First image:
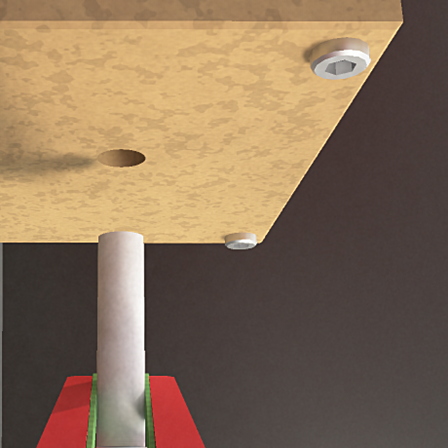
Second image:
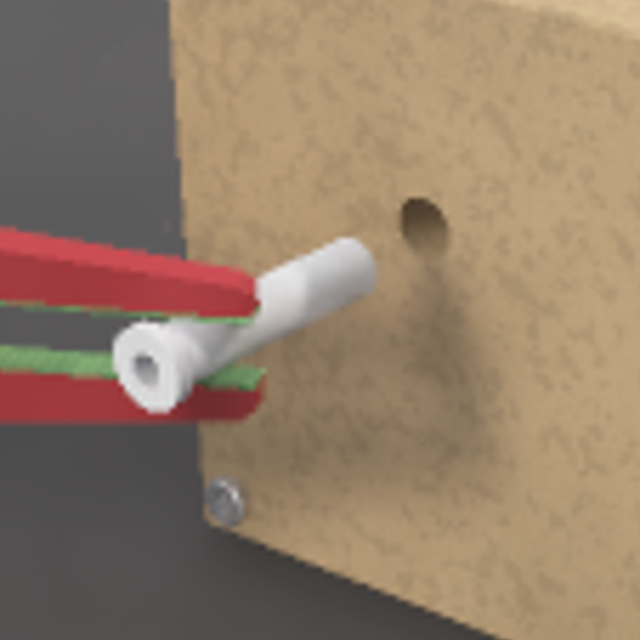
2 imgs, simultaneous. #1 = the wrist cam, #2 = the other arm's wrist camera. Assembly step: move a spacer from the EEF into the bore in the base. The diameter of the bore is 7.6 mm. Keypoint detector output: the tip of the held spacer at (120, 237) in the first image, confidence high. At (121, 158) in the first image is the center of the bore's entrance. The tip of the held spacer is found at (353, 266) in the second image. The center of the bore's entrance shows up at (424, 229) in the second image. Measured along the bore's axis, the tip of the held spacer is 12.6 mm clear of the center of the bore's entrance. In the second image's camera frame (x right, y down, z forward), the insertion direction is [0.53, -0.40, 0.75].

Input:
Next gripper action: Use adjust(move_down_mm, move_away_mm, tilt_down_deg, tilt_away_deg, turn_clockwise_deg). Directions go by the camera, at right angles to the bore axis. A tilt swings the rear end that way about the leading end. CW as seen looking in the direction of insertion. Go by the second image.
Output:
adjust(-0.3, 0.3, 0, 0, 0)
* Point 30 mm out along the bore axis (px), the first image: (120, 353)
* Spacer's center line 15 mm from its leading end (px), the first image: (120, 337)
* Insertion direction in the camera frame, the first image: [0.00, -0.95, 0.30]
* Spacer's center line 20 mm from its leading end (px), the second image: (229, 328)
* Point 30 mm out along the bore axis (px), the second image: (243, 319)
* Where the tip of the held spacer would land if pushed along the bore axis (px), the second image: (426, 230)
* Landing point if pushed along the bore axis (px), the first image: (120, 159)
